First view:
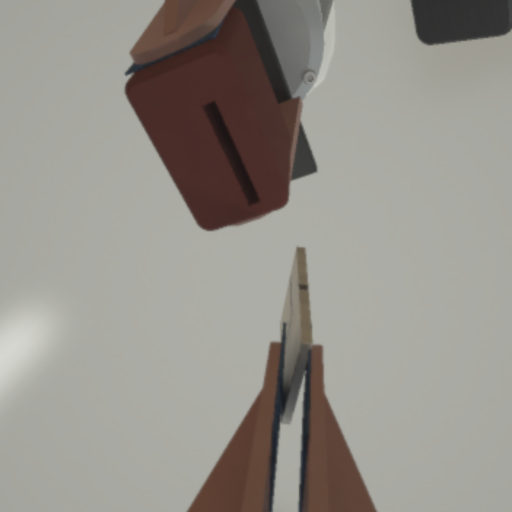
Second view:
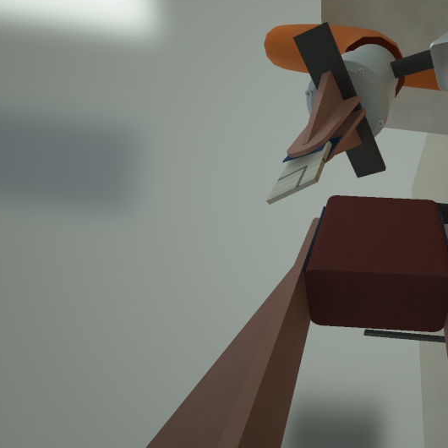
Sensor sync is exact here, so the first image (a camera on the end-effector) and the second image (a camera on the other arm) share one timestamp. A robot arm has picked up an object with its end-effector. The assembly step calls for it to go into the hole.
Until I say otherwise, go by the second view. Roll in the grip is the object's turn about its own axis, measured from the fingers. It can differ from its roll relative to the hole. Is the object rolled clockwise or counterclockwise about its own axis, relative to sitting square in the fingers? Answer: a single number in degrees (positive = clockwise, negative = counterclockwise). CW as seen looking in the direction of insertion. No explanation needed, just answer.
7
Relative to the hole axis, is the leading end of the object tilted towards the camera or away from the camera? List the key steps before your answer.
Leading end at (291, 192)
30 mm back along its center line: (308, 155)
If it were straight, that would be at (308, 157)
The difference has a component of 1.9 px towards the camera
At about 1.86 px/mm, that's 1.9 / 1.86 = 1.0 mm
Its rear end leans asin(1.0 / 30) = 2° that way, so its leading end points away from the camera
Answer: away
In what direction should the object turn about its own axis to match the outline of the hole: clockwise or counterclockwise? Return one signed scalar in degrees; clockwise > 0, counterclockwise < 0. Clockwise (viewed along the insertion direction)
-30
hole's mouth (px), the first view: (233, 156)
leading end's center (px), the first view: (291, 287)
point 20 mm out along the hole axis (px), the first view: (222, 201)
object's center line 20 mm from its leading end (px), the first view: (294, 344)
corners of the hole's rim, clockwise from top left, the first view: (202, 106), (214, 101), (260, 201), (249, 205)
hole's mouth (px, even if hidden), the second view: (374, 213)
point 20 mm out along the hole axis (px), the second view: (376, 184)
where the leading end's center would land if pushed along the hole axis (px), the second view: (284, 204)
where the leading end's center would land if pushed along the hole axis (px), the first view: (292, 267)
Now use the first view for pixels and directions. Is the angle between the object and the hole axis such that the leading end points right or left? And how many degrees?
2° left
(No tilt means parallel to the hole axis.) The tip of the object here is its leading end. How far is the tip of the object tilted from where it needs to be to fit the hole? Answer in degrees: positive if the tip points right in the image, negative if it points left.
-2°
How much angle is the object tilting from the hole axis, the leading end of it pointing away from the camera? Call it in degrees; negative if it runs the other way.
1
